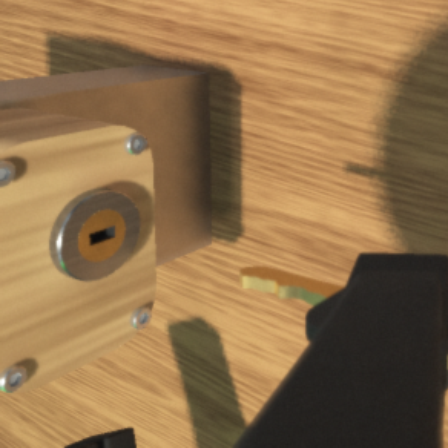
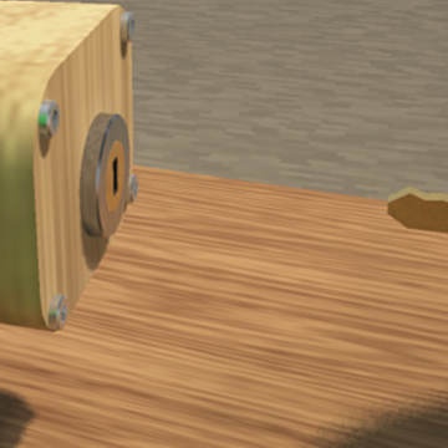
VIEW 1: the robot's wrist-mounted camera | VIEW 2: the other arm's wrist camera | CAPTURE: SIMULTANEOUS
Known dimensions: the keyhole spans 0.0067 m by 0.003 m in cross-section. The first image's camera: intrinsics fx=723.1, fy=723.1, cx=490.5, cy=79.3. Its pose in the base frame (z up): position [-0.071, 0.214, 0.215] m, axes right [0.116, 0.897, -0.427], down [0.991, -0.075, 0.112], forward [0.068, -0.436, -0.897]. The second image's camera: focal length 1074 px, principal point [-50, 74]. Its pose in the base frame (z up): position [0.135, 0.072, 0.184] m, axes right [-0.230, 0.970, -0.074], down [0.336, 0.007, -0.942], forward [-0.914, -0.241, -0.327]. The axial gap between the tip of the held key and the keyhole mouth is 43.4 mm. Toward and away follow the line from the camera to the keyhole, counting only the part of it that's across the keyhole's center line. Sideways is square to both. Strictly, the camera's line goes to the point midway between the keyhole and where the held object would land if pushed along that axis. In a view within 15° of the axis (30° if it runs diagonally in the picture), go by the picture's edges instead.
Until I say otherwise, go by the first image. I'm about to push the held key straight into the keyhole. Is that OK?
Yes. It's lined up and straight, so push it straight in.

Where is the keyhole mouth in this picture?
[102, 235]

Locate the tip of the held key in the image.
[242, 274]

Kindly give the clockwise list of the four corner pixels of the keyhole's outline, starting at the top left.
[89, 233], [114, 225], [115, 237], [89, 246]

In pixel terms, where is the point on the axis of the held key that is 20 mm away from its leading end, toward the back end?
[319, 294]

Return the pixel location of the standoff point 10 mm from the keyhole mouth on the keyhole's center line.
[131, 243]

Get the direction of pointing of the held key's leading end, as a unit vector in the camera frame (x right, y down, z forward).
[-0.90, -0.09, 0.42]

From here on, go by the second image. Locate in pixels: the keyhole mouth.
[115, 176]

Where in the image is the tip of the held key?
[387, 204]

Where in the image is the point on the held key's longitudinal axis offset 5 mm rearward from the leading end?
[422, 208]

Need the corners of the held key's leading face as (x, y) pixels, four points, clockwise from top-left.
[388, 195], [387, 206], [387, 213], [387, 202]

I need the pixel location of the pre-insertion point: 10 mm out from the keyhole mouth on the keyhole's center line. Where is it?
[173, 182]

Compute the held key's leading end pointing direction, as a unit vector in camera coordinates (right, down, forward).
[-0.92, -0.07, 0.39]

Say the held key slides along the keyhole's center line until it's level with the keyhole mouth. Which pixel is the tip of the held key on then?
[115, 176]

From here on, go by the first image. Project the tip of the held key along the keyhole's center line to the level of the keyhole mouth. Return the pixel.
[102, 235]
